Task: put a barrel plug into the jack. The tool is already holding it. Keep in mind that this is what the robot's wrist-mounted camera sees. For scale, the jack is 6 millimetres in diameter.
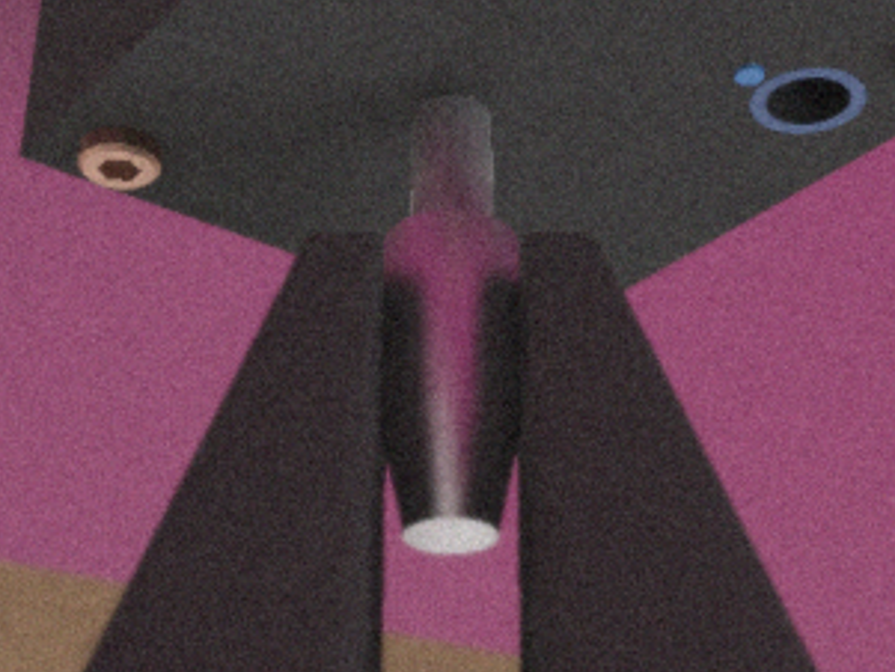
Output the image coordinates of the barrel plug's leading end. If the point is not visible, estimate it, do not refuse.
[451, 107]

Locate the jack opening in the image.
[807, 101]

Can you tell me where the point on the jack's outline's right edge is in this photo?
[851, 98]

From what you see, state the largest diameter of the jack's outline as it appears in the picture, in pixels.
87 px

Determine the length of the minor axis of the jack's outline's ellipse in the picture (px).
47 px

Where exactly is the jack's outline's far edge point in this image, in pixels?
[806, 124]

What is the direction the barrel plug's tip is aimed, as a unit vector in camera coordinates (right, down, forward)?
[0.00, -0.86, 0.52]

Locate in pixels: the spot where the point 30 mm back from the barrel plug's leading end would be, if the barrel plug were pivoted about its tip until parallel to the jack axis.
[451, 511]

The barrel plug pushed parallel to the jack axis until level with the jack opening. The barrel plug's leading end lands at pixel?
[451, 94]

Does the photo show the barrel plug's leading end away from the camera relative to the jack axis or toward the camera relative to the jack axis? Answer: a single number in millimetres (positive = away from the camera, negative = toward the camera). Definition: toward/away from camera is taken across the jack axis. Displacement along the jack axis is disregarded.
-4

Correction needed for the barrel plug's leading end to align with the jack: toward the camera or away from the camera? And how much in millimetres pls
Away, 4 mm

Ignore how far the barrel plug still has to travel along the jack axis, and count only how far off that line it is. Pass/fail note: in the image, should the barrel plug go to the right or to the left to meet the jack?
To the right

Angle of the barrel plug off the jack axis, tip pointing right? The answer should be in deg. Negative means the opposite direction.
0.0
